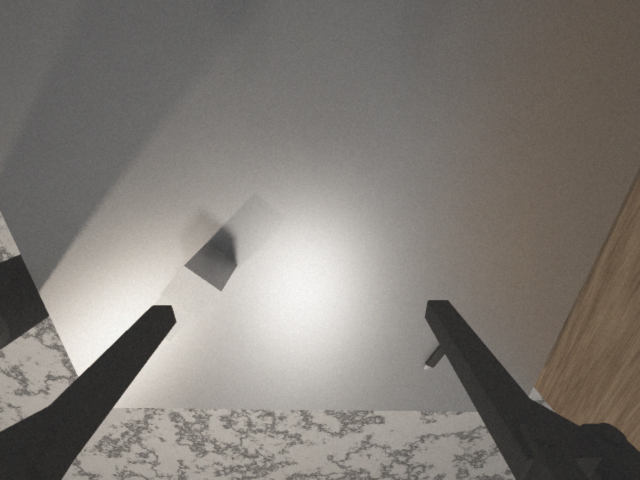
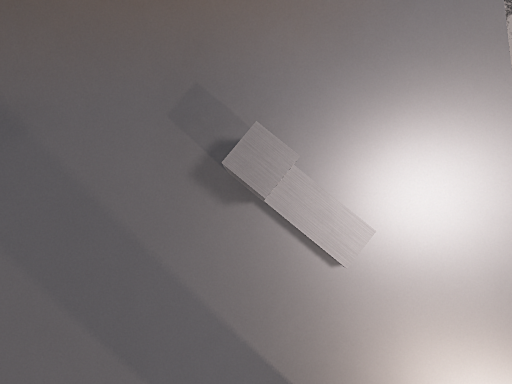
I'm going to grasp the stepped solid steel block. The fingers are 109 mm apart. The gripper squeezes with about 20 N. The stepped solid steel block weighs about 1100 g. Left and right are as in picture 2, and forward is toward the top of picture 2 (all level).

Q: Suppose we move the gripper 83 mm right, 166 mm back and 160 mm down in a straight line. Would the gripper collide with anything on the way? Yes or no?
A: Yes
